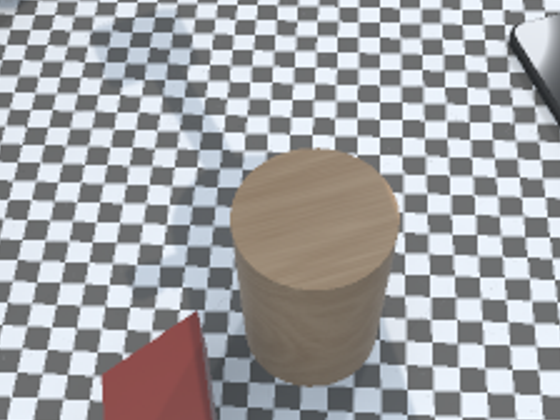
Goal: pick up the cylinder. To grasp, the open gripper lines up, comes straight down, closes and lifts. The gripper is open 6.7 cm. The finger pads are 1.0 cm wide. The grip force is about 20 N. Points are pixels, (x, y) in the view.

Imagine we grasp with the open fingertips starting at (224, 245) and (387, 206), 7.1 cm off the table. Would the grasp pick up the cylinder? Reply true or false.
true
